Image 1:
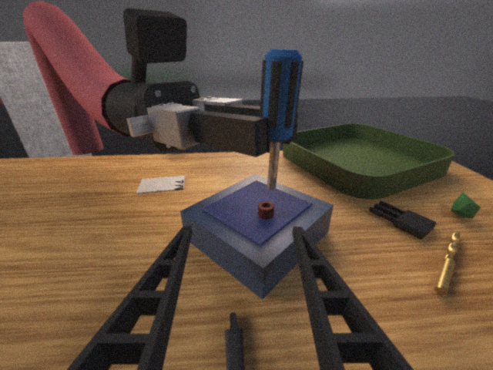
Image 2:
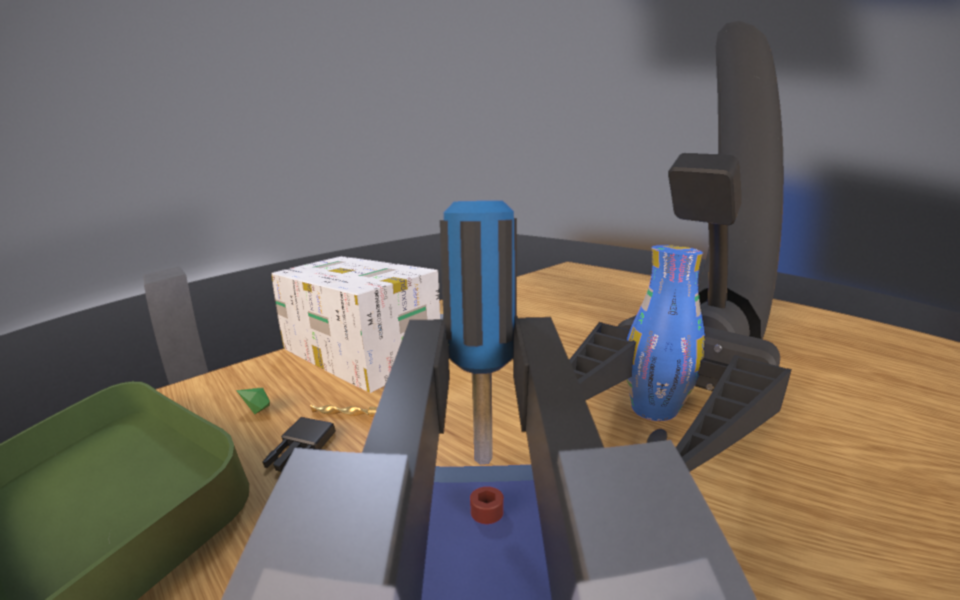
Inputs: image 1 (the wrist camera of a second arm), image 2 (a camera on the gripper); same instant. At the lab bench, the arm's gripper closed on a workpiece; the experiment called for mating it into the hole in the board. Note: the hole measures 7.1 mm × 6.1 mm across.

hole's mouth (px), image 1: [266, 205]
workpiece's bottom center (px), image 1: [271, 188]
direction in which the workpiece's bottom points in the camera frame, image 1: [-0.03, 0.86, 0.51]
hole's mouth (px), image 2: [486, 496]
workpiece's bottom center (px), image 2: [483, 460]
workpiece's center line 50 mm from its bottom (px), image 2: [480, 320]
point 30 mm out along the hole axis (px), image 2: [485, 430]
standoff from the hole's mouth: 14.9 mm
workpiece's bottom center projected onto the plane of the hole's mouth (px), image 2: [484, 491]
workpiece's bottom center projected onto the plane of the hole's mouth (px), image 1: [270, 206]

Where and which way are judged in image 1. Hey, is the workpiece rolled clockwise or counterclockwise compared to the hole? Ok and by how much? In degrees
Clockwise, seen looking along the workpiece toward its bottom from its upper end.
clockwise, 21°

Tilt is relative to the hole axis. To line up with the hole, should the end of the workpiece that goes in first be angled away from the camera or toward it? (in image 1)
toward

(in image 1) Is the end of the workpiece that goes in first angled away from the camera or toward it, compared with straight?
away

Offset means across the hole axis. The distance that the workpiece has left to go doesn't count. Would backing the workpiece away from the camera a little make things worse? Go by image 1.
No

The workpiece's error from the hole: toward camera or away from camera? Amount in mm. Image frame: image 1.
Toward camera, 1.1 mm.

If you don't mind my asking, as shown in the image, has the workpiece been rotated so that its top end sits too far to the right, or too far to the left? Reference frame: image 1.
Its top end sits 2° too far to the right.

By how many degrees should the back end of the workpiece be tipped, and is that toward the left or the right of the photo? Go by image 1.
2°, toward the left.

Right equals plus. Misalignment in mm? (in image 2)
-1.0 mm

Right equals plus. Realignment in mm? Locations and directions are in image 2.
1.0 mm
